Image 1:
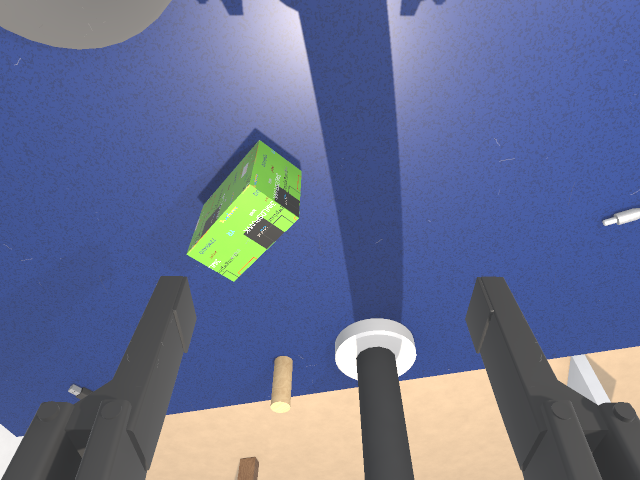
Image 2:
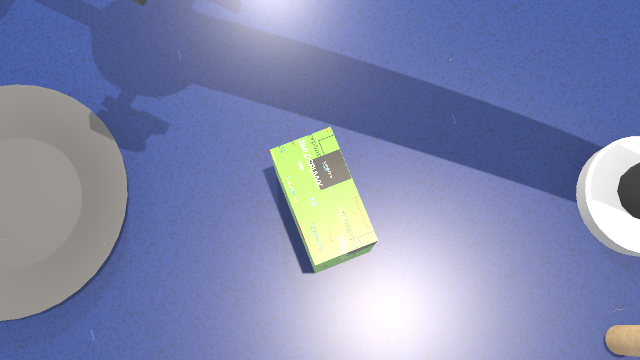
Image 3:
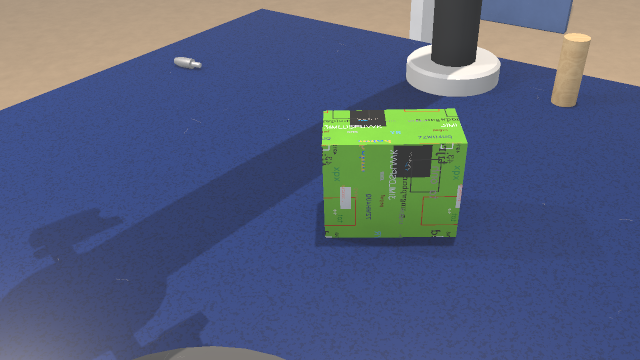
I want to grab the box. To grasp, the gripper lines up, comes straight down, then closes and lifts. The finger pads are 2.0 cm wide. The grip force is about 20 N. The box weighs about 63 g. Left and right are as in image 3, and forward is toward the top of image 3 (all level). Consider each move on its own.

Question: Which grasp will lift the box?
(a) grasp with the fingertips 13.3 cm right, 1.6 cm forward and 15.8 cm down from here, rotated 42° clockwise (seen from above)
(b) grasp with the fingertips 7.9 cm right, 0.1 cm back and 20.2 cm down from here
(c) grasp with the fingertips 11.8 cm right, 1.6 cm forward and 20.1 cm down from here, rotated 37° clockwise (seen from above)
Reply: (c)
